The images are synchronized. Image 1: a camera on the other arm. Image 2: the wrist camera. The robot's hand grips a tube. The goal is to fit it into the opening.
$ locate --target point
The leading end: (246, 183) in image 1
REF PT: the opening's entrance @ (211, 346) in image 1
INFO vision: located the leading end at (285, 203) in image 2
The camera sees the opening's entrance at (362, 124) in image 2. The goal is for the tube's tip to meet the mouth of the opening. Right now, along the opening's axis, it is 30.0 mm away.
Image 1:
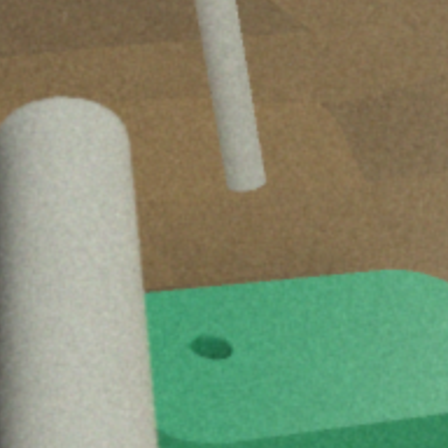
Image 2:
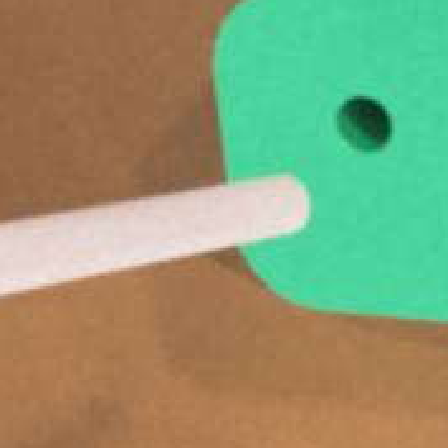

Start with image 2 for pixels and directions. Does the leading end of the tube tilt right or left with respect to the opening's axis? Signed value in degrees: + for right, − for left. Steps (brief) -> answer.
Leading end at (285, 203)
30 mm back along its center line: (97, 240)
If it were straight, that would be at (166, 312)
The difference has a component of 79.5 px left
At about 9.85 px/mm, that's 79.5 / 9.85 = 8.1 mm
Its rear end leans asin(8.1 / 30) = 16° that way, so its leading end points right
Answer: +16
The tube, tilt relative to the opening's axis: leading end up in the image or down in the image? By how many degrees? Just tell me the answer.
down, 9°
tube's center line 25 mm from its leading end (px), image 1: (220, 33)
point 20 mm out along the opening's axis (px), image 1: (228, 241)
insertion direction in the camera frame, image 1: [-0.12, 0.90, 0.41]
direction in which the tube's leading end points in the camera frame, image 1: [0.18, 0.93, 0.31]
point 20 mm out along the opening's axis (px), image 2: (304, 177)
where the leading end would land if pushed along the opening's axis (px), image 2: (375, 121)
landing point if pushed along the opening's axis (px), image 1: (219, 343)
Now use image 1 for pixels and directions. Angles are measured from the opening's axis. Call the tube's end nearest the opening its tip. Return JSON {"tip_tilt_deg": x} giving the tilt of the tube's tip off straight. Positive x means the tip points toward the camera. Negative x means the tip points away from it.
{"tip_tilt_deg": 4}
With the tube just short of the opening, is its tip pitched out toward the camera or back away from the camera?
Out toward the camera
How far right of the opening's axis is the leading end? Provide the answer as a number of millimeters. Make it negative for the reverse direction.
+1.2
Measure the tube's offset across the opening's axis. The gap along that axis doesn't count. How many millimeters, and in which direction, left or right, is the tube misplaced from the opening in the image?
1.2 mm, right
